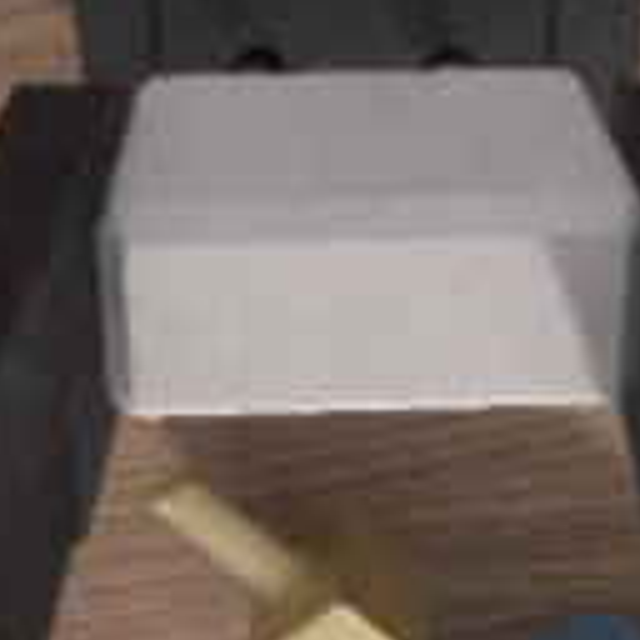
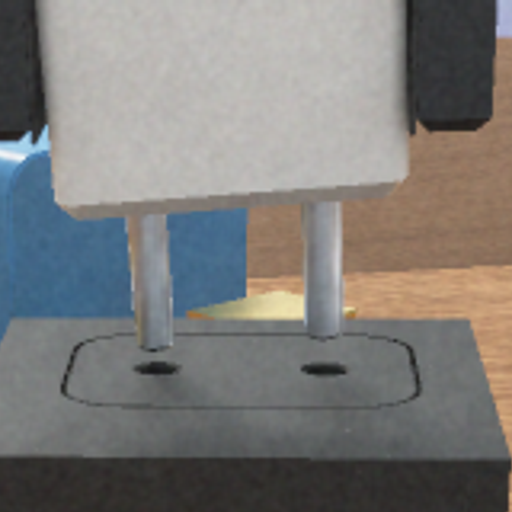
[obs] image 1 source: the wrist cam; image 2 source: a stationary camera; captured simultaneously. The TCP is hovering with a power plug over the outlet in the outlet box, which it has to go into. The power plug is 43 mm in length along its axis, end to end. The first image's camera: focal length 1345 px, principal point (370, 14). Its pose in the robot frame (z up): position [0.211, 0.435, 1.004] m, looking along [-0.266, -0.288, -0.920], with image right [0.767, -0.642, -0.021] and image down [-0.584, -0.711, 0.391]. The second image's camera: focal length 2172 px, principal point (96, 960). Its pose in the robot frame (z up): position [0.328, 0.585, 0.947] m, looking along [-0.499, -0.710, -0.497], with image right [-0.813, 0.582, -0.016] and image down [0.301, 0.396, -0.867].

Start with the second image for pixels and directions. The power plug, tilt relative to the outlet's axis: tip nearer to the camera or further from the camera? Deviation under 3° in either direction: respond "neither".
further
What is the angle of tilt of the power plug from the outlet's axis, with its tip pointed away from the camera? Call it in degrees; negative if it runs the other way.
4
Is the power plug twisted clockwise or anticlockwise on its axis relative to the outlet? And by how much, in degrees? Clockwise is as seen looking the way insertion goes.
0°
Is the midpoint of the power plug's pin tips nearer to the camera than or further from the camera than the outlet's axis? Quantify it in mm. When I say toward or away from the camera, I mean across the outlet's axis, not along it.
nearer, 0.2 mm
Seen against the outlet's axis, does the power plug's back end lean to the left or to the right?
left
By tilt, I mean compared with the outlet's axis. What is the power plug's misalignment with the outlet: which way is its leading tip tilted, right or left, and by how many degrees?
Right, 4 degrees
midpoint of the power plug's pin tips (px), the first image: (353, 83)
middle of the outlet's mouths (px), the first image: (353, 70)
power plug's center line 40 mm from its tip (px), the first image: (375, 299)
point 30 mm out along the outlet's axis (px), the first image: (340, 233)
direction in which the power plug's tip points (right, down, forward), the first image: [-0.05, -0.33, 0.94]
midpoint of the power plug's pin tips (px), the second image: (240, 340)
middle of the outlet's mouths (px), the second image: (241, 368)
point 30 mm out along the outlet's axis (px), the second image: (246, 86)
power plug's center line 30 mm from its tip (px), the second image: (224, 58)
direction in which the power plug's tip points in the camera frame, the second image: [0.09, 0.83, 0.55]
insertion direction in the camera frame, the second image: [0.02, 0.87, 0.50]
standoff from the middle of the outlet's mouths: 3.2 mm
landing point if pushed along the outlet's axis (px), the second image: (239, 369)
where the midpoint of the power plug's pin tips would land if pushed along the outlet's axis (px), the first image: (354, 69)
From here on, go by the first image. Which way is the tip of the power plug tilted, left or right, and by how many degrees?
Left, 4 degrees
